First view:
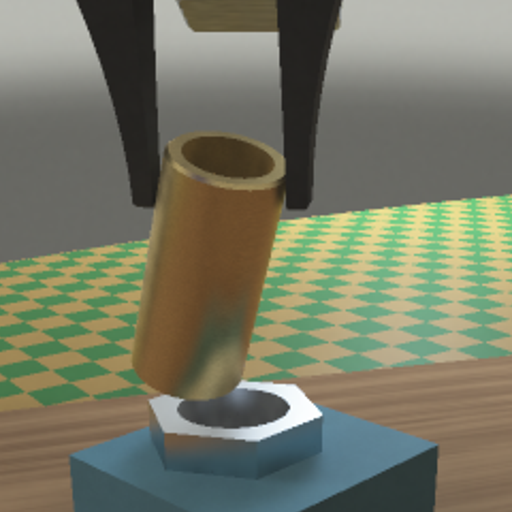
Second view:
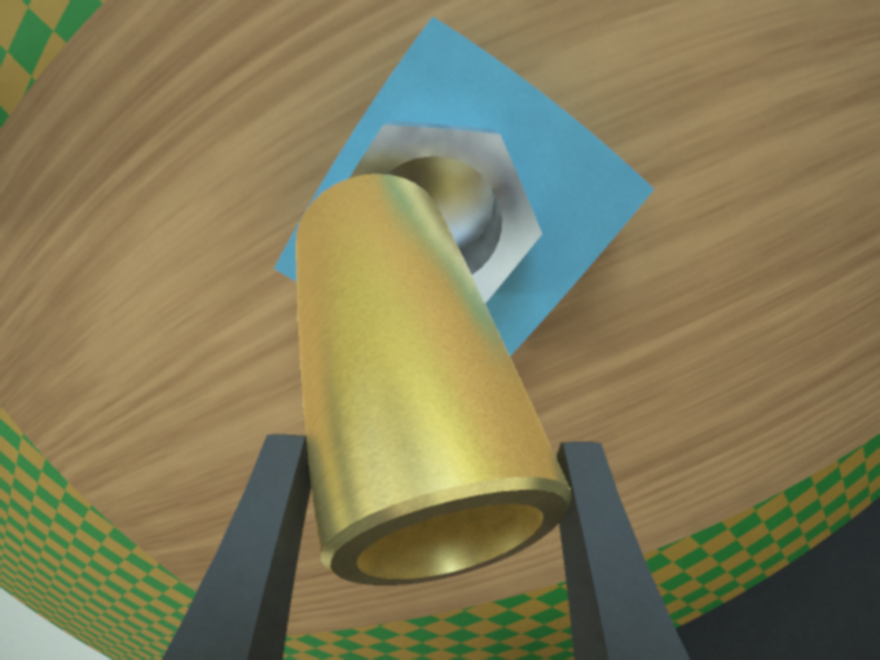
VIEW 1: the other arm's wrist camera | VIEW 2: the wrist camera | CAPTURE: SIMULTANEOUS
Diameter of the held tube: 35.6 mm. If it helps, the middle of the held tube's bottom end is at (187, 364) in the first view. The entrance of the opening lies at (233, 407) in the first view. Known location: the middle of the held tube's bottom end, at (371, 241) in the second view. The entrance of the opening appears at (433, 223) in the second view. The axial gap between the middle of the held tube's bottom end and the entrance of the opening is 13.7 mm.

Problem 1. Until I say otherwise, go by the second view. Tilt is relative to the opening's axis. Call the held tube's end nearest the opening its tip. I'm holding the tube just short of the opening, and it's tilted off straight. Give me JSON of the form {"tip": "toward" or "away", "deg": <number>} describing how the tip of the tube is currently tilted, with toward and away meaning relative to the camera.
{"tip": "toward", "deg": 11.6}

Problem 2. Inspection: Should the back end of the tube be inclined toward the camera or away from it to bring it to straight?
The back end should be inclined 11.6° toward the camera.

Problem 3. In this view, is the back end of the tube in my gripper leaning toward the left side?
No

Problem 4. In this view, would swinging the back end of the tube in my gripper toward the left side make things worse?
No

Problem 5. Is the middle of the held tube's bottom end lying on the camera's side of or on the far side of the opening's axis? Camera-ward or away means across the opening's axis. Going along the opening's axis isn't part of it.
far side

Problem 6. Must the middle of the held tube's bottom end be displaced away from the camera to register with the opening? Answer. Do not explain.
no
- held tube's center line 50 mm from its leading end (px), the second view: (415, 415)
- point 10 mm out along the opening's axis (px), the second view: (433, 235)
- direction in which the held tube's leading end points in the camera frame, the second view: [-0.25, -0.69, 0.68]
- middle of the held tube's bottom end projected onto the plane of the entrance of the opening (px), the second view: (378, 224)
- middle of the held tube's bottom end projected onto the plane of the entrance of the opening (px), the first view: (188, 405)

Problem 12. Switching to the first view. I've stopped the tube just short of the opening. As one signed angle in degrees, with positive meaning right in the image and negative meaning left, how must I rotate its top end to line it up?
-10.6°

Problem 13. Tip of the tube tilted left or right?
Left

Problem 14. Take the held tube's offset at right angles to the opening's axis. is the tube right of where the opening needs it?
no
